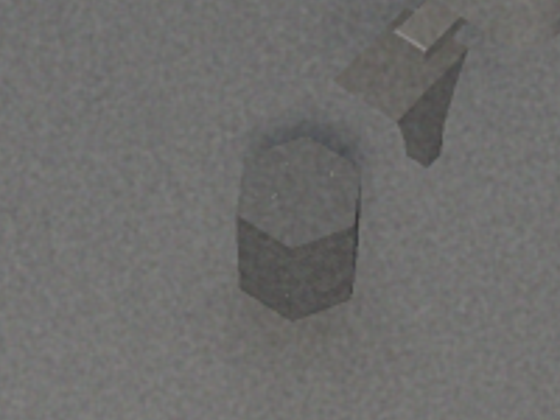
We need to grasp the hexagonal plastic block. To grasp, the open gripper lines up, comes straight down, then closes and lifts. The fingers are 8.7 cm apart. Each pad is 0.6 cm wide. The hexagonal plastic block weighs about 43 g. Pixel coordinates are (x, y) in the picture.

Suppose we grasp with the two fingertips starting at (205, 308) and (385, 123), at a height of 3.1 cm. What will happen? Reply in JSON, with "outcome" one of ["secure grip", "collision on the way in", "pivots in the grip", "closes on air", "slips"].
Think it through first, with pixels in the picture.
Way in: clear.
The fingers overlap it by 1.2 cm from their tips.
Width at the pads: 3.5 cm
Once gripped, the pads press on it head-on.
Weight: about 43 g
Center of mass: (299, 229), 0.0 cm horizontally from the middle of where it's gripped
The pads can hold that.
Answer: {"outcome": "secure grip"}
